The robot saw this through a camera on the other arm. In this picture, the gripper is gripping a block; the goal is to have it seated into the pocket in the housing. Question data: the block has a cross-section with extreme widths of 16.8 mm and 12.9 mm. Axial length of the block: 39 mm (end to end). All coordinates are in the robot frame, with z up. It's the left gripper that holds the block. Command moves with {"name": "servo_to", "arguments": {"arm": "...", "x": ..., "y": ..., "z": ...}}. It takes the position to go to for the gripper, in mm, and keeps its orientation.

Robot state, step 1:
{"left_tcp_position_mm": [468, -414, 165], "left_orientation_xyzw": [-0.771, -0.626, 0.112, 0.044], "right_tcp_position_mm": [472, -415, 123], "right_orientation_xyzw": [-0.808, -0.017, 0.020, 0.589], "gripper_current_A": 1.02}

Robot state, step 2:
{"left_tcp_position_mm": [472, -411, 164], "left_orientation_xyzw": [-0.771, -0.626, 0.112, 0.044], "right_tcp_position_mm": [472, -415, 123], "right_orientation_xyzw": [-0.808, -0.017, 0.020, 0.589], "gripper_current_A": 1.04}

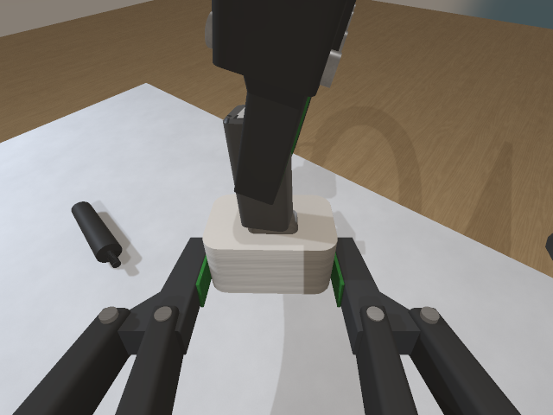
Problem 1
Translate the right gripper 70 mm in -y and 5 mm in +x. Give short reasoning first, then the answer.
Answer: Now at [472, -415, 123]
Move by [5, -70, 0]
x: 472 + 5 = 477
y: -415 - 70 = -485
z: 123 + 0 = 123
Final answer: {"name": "servo_to", "arguments": {"arm": "right", "x": 477, "y": -485, "z": 123}}
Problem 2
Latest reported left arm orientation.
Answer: [-0.771, -0.626, 0.112, 0.044]
